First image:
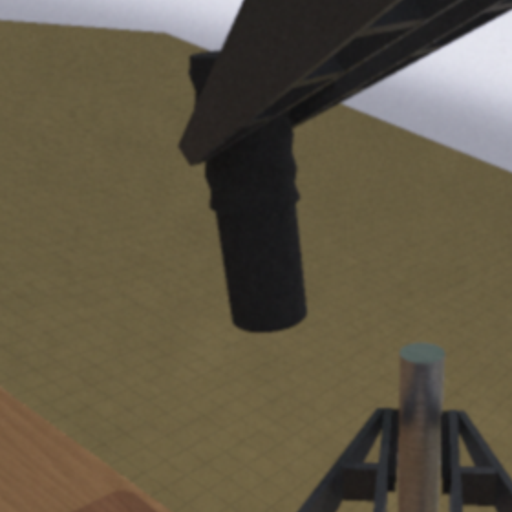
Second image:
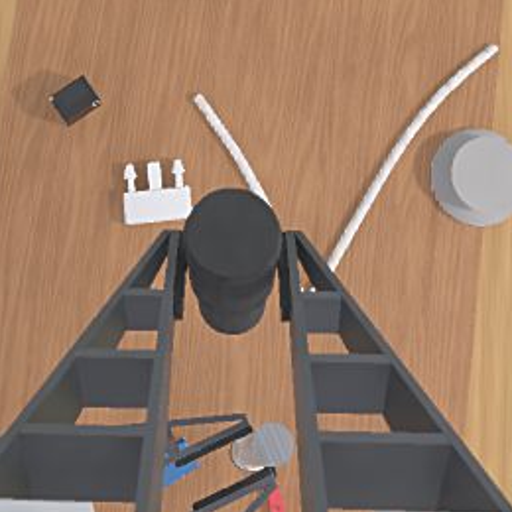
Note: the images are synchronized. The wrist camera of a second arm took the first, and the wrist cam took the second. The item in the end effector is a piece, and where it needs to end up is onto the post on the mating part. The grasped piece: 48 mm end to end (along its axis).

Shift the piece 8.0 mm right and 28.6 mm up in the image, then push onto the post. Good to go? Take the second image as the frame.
Not yet. That move goes the wrong way. Swing the piece's back end 2.6° down in the image, pivoting on its leading end. Shift the piece 8.0 mm right and 28.6 mm down in the image. Then slide it straight on.
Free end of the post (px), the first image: (422, 352)
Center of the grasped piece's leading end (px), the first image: (270, 317)
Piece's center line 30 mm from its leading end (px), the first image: (250, 162)
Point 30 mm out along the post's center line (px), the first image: (426, 195)
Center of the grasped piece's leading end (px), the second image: (231, 301)
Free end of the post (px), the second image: (273, 444)
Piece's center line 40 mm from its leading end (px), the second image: (232, 246)
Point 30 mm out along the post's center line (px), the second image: (287, 440)
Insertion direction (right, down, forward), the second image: [0.02, 0.38, 0.93]
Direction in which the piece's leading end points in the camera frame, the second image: [0.05, 0.42, 0.91]
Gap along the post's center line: 4.5 mm
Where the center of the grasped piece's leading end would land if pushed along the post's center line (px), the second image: (231, 305)
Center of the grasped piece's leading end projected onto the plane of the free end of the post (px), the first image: (271, 338)
